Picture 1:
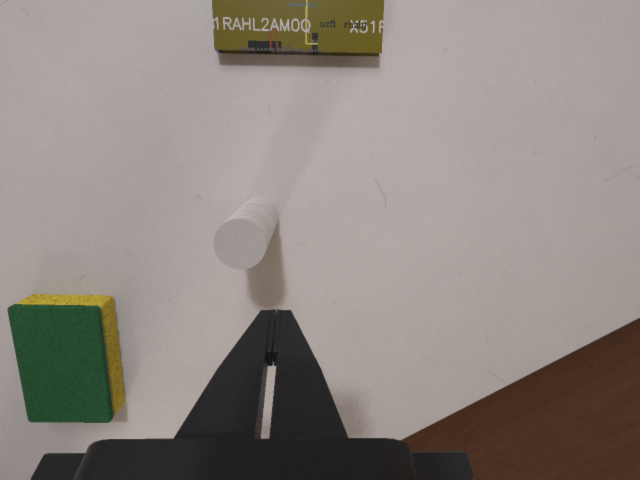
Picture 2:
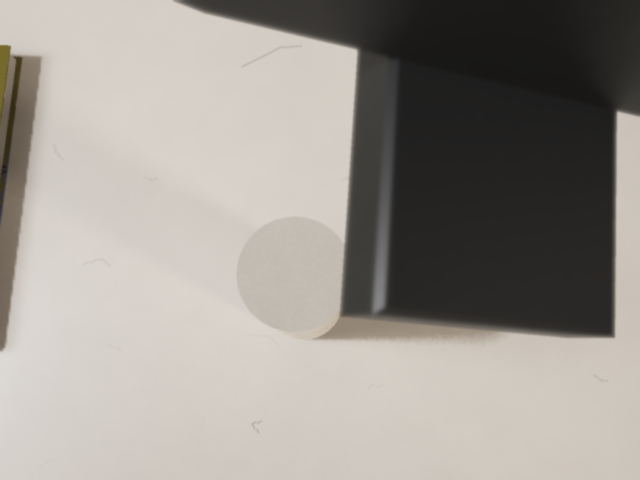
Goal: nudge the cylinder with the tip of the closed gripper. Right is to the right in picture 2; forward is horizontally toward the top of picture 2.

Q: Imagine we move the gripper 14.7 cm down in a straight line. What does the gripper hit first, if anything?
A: The cylinder
